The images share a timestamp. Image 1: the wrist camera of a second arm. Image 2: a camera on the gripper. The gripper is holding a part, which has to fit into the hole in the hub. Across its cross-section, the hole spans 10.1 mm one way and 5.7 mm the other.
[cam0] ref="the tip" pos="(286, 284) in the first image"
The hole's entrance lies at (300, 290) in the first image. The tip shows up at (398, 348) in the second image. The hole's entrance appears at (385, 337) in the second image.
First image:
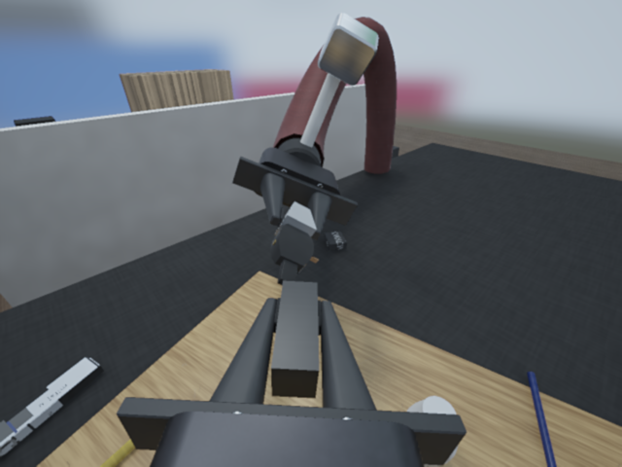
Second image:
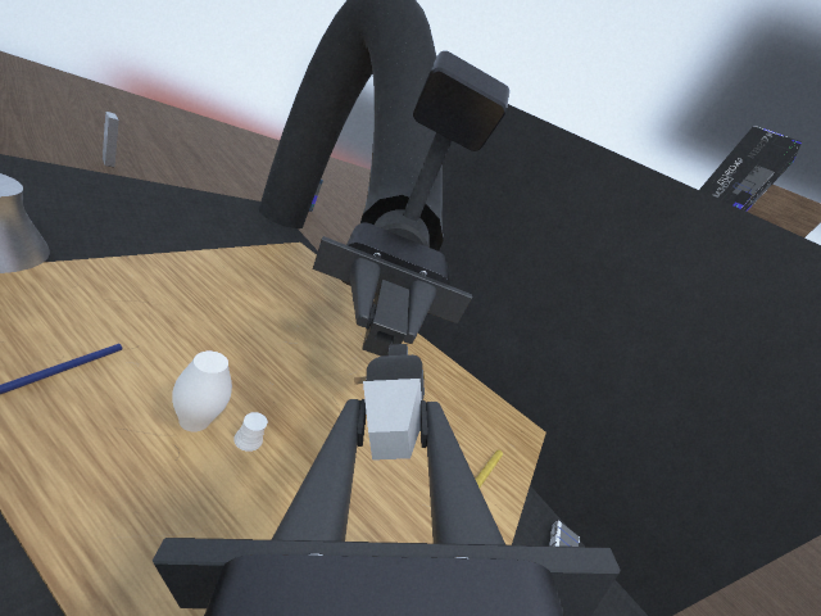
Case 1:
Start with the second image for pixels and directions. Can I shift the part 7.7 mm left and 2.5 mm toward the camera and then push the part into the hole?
Not yet. Swing the part's rear end 9.0 degrees away from the camera, pivoting on its tip. Roll it 27.2 degrees clockwise, as seen from its rear end. Then make that move, and guide it straight in.

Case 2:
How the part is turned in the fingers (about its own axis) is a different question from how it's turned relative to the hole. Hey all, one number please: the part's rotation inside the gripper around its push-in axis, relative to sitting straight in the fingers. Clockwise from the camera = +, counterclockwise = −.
-6.7°

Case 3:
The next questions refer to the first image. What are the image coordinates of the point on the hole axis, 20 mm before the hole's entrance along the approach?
(301, 268)

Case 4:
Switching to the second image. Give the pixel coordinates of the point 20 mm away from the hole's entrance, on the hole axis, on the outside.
(381, 361)

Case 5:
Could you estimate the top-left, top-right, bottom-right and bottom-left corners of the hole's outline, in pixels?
(378, 330), (396, 336), (392, 344), (374, 338)

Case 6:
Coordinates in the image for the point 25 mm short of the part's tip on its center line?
(396, 373)

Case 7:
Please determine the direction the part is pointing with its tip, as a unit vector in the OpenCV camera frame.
[0.04, -0.37, 0.93]

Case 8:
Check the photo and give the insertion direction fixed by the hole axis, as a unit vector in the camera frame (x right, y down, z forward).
[0.05, -0.52, 0.86]

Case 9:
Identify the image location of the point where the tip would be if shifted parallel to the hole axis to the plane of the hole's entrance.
(399, 343)

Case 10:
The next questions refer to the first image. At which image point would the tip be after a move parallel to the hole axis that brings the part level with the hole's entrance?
(285, 289)

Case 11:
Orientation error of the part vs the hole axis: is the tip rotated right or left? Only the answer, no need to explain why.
Left
